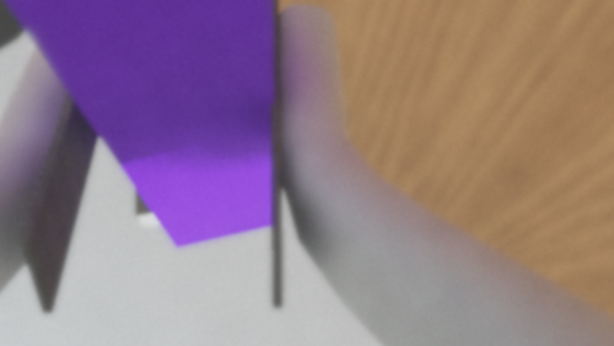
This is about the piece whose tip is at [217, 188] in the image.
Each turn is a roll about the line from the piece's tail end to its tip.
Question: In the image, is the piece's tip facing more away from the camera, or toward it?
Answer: away
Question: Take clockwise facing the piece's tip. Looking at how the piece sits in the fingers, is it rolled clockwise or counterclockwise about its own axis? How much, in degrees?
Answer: clockwise, 12 degrees
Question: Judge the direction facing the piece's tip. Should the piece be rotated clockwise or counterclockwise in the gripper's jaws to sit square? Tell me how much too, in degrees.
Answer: counterclockwise, 12 degrees
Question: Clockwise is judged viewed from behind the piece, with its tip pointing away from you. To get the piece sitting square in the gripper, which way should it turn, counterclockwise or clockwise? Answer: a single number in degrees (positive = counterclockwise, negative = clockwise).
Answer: -12
